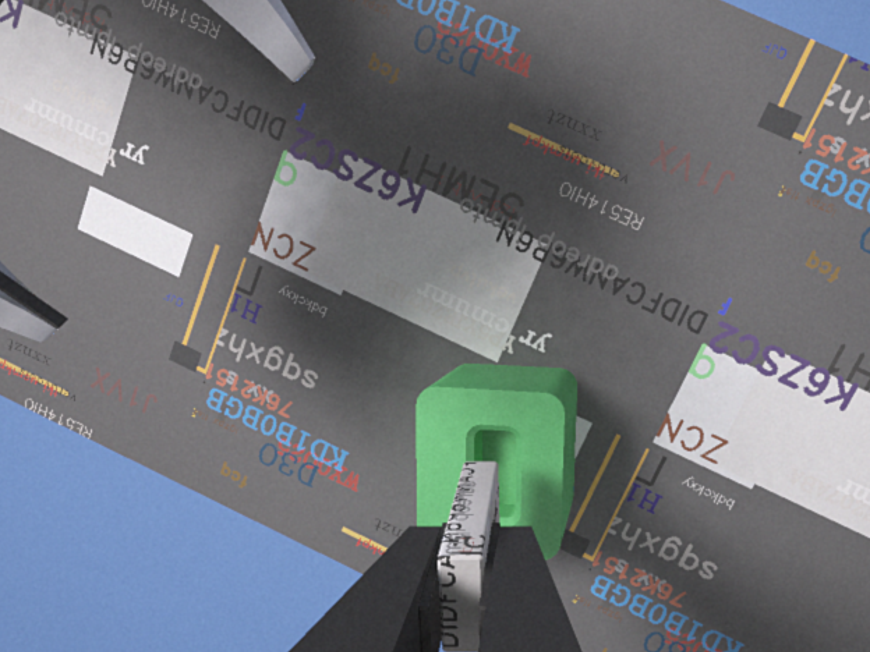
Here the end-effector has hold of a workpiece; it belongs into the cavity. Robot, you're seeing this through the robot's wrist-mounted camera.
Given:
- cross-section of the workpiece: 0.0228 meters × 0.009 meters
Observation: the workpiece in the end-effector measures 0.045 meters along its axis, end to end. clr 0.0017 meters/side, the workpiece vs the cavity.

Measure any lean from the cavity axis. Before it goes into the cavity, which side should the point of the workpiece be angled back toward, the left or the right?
It should be angled back toward the right.
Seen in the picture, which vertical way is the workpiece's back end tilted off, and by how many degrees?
Down, 7°
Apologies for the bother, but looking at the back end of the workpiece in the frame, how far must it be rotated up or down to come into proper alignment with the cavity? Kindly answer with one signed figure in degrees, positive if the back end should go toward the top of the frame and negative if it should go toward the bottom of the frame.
+7°
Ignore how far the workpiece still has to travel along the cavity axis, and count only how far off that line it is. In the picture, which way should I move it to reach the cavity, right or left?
left
